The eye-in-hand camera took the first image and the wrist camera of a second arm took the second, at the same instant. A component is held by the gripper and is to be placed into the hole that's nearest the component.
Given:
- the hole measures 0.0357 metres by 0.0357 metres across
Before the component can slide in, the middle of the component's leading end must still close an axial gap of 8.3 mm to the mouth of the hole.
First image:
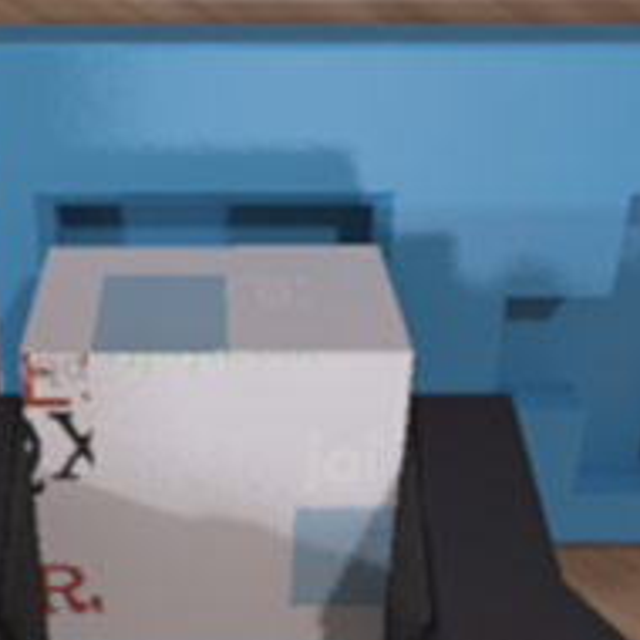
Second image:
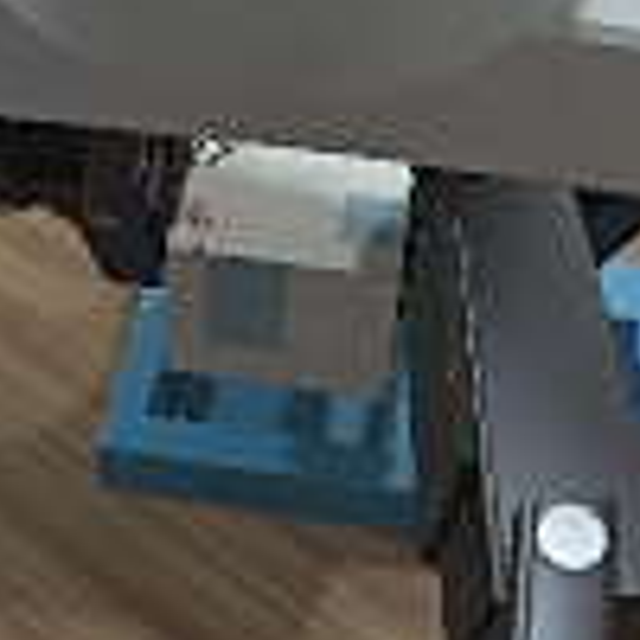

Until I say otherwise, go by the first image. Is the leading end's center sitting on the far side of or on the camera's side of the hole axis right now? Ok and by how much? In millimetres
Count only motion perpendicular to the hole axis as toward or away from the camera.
0.2 mm to the far side

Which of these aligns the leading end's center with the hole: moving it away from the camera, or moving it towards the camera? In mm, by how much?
0.2 mm towards

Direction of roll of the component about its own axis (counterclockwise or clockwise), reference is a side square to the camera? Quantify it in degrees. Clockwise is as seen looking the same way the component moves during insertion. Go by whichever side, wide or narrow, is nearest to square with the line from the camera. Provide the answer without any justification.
1° clockwise
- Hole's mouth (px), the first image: (214, 356)
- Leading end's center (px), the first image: (214, 390)
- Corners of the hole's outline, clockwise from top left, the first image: (51, 209), (376, 209), (355, 484), (73, 484)
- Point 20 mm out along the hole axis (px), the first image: (215, 442)
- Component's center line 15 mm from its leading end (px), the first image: (215, 461)
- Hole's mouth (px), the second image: (285, 347)
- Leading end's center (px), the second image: (287, 311)
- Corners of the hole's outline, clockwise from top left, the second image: (198, 265), (400, 292), (382, 440), (158, 408)
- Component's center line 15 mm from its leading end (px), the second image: (293, 240)
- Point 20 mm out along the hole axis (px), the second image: (292, 255)
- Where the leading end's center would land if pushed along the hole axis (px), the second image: (284, 348)
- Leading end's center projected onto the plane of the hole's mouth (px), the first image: (214, 357)
